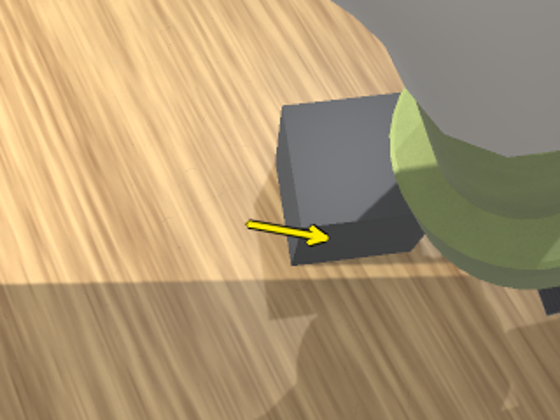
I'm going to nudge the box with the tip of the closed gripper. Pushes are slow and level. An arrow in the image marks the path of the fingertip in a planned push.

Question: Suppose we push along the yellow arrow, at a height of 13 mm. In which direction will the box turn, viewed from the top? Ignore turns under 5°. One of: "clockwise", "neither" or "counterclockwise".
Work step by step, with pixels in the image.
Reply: The push goes from [249, 224] to [324, 237].
In the image, it goes mostly right.
The center of mass is at [350, 183]. Projected to the push's height, it's at [344, 197].
The push's line passes below the center of mass.
Pushing right, below the center of mass, turns it counterclockwise.
Answer: counterclockwise
